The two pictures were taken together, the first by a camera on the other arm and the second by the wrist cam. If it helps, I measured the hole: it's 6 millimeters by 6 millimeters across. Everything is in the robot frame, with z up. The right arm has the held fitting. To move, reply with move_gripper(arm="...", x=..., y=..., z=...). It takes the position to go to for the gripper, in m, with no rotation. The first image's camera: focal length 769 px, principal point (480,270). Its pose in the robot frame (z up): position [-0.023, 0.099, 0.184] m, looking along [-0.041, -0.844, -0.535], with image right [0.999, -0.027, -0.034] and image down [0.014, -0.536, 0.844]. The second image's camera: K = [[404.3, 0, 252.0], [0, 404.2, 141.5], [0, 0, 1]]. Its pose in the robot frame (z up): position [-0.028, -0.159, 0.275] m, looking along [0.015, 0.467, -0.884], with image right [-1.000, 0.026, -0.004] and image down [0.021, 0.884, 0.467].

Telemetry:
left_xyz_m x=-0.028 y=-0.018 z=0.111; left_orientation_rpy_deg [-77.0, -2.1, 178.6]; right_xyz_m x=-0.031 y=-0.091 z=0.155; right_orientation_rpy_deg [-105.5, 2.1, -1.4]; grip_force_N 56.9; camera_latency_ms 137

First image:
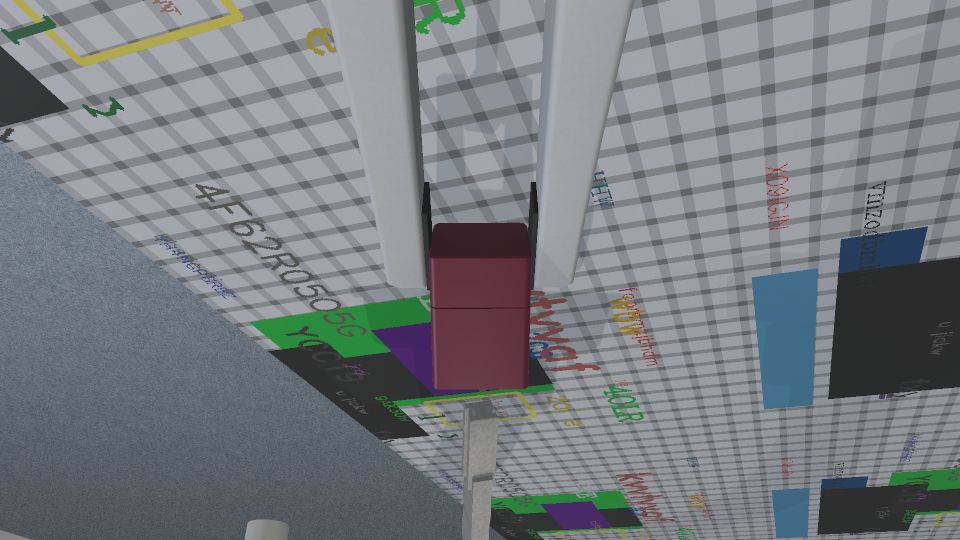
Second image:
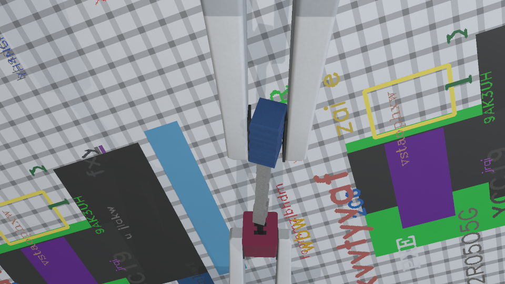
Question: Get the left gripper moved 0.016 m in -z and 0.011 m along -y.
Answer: move_gripper(arm="left", x=-0.028, y=-0.029, z=0.095)
